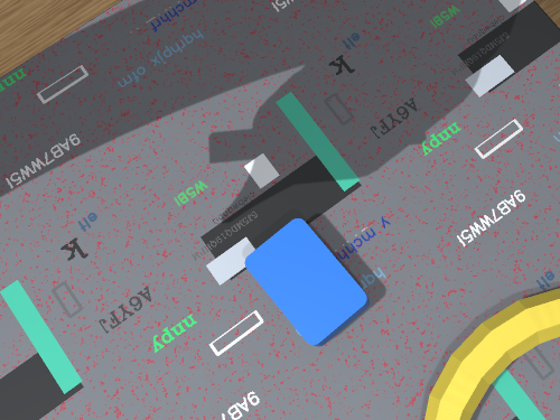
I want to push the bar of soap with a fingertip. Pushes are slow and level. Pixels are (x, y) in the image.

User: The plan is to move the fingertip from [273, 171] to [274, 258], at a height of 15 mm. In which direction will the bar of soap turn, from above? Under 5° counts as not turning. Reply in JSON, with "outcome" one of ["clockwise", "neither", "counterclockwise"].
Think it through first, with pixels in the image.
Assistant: In the image, it goes mostly down.
The center of mass is at [308, 282].
The push's line passes left of the center of mass.
Pushing down, left of the center of mass, turns it counterclockwise.
Answer: {"outcome": "counterclockwise"}
